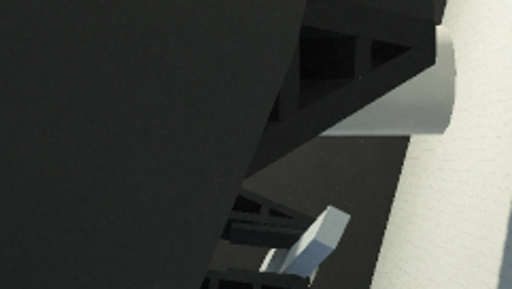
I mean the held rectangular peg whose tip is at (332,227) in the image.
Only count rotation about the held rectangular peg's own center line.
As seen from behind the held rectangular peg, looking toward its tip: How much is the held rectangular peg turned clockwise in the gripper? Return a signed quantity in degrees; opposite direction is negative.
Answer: -20

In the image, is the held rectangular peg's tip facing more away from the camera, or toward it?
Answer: Toward

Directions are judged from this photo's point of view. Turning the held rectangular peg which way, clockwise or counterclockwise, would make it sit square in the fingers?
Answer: Counterclockwise

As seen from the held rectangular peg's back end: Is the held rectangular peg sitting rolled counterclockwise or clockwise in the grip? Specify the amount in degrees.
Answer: Counterclockwise, 20°

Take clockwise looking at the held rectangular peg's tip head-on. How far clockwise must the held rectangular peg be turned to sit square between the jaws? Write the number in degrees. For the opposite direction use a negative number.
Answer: -20
